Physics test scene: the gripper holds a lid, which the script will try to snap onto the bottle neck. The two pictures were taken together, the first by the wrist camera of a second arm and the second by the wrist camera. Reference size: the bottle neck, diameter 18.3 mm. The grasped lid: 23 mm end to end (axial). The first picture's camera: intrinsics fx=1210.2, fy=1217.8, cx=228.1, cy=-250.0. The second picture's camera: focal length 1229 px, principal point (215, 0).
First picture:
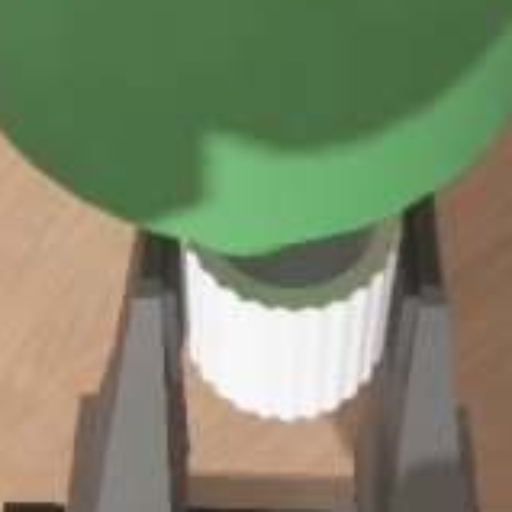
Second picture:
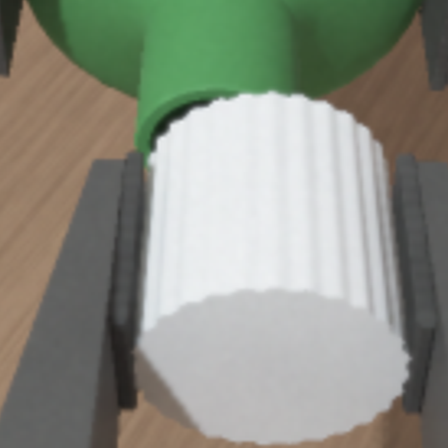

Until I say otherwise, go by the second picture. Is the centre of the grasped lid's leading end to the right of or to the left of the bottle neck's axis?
right

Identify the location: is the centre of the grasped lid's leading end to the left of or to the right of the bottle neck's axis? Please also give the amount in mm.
right, 5 mm

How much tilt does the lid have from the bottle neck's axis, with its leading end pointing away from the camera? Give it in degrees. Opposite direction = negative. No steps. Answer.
0

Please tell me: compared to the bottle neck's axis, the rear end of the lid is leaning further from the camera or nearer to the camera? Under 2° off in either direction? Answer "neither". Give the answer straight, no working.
neither
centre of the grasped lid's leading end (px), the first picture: (289, 203)
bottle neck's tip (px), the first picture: (243, 180)
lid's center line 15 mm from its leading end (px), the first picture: (286, 276)
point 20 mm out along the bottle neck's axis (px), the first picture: (242, 279)
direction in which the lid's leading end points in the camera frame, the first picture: [0.00, -0.80, -0.60]
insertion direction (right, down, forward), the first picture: [0.00, -0.80, -0.60]
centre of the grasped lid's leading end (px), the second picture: (267, 178)
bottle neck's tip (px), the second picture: (218, 146)
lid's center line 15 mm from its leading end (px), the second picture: (268, 294)
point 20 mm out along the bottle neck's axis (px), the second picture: (213, 299)
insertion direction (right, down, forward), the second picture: [0.02, -0.65, 0.76]
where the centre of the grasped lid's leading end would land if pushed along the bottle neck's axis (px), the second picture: (266, 147)
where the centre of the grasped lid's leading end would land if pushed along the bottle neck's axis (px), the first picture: (291, 181)

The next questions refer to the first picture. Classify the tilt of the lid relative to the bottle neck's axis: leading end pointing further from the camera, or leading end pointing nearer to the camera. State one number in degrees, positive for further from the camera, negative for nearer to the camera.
0

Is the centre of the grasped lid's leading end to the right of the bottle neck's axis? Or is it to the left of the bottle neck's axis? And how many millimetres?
right, 5 mm

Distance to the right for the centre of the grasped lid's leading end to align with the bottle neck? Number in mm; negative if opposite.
-5
